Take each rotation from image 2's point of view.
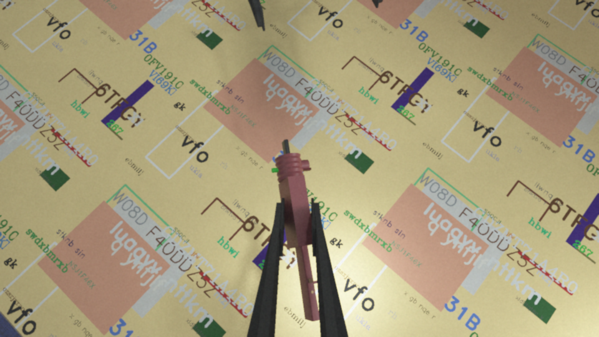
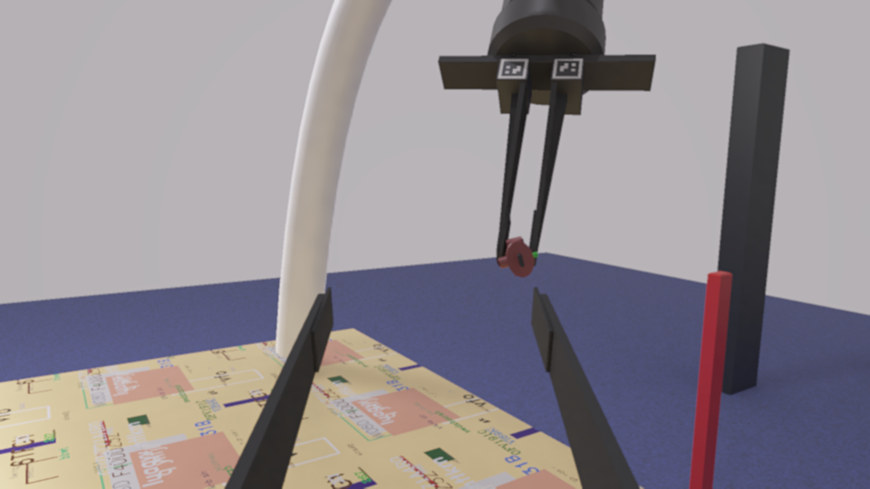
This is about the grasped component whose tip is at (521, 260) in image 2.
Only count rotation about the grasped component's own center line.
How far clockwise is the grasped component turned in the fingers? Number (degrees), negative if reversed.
-18
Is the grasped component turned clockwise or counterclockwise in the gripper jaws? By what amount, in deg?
Counterclockwise, 18°
